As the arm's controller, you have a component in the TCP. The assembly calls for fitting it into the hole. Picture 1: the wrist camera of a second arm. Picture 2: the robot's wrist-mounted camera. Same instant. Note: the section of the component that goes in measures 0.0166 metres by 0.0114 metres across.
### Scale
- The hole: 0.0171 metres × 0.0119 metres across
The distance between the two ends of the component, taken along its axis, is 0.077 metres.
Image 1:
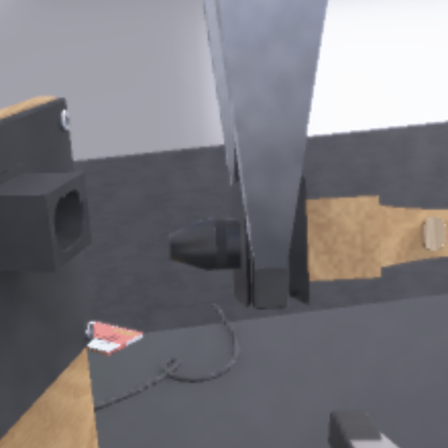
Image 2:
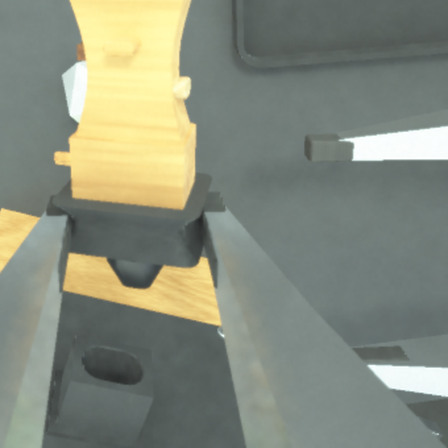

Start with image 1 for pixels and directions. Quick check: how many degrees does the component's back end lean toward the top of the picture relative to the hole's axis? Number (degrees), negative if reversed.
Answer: 3
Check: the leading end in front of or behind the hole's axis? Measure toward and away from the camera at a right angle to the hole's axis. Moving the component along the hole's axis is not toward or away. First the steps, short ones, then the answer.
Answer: Image 1: leading end at [169, 246], hole at [70, 220]
Image 2: leading end at [136, 282], hole at [113, 364]
Let g be the gap along the axis, d the offset away from image 1's camera, and s the offset downward in image 1
s ≈ 6.0 mm
In image 1 it looks 22.5 mm out along the axis: 0.92 g + 0.4 d - 0.01 s = 22.5
In image 2 it looks -1.5 mm across the axis (right is positive): -1.0 d + 0.05 s = -1.5
Solving: g = 23.7 mm, d = 1.8 mm
Answer: Behind
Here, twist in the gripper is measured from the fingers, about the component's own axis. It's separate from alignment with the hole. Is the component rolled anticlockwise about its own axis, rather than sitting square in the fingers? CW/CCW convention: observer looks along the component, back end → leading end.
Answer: No
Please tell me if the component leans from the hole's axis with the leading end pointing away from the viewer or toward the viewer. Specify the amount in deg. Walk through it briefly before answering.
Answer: If it were straight, the component would be seen about 73° from end-on
It's seen about 90° from end-on
Its back end leans 90 - 73 = 17° away from the viewer, so its leading end points toward the viewer
Answer: 17° toward
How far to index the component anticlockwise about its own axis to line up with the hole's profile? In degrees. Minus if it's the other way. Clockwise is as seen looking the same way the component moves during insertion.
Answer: 16
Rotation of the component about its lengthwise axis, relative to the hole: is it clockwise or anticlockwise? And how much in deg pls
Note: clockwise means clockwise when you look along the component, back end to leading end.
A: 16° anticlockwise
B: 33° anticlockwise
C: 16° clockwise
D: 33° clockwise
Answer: C
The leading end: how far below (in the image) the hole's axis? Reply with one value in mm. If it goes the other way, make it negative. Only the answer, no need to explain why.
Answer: 6.0
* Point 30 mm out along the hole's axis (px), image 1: [194, 220]
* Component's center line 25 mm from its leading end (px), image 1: [279, 241]
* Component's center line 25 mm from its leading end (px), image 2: [135, 200]
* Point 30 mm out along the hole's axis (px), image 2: [144, 277]
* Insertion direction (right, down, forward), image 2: [-0.29, 0.89, 0.34]
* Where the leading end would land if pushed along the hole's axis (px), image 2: [113, 348]
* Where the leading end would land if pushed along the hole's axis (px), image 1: [73, 246]
